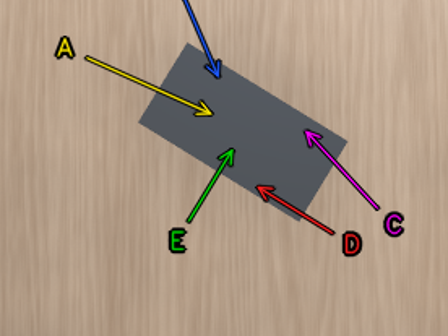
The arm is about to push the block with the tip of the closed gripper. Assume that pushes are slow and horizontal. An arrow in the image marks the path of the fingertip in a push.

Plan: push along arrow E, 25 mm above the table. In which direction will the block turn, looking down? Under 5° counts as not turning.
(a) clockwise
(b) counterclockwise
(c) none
c
